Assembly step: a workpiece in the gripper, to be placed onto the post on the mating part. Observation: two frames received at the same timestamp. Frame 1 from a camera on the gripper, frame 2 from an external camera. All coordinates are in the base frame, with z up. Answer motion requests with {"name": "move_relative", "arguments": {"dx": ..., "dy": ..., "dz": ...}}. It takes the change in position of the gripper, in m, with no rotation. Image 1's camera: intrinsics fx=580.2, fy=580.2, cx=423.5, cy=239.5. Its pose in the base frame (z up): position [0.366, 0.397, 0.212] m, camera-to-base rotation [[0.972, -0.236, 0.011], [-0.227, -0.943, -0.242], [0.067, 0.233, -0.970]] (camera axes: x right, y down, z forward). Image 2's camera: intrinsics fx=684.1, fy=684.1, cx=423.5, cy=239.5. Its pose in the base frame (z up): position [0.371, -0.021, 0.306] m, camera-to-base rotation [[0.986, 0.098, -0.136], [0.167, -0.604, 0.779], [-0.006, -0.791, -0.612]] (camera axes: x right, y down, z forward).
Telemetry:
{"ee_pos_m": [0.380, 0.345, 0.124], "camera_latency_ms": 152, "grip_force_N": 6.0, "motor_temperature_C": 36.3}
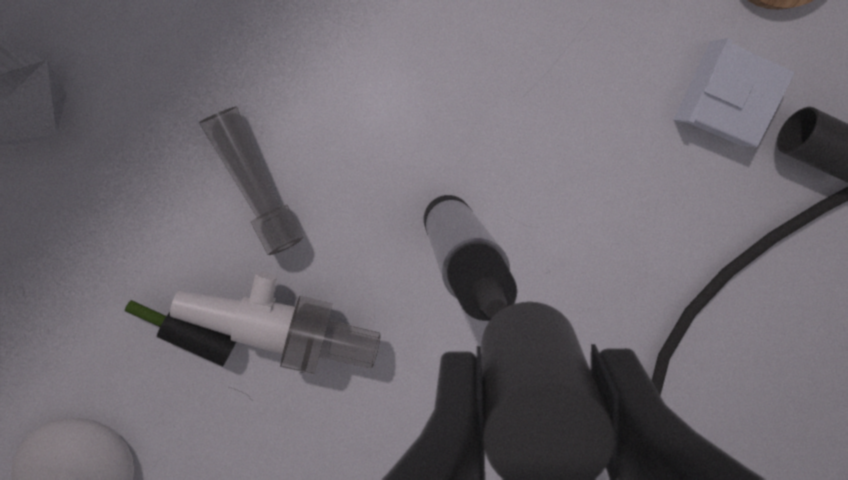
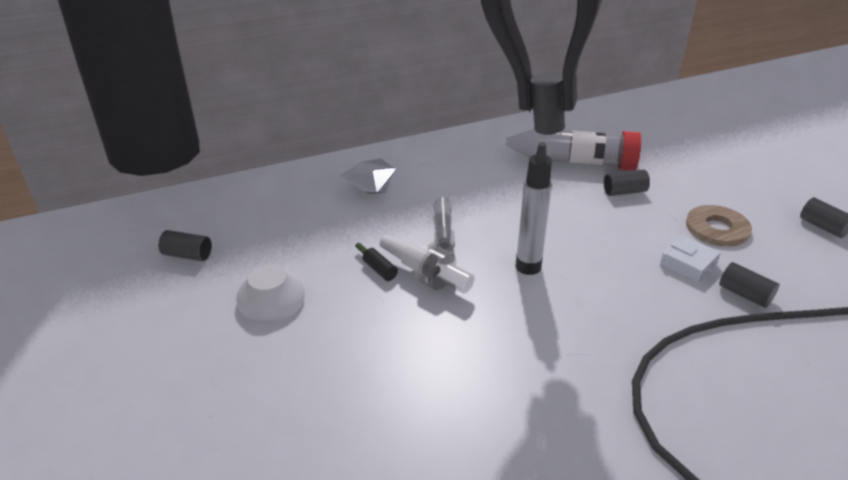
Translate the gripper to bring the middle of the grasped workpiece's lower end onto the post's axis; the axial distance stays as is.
{"name": "move_relative", "arguments": {"dx": -0.003, "dy": 0.003, "dz": 0.000}}
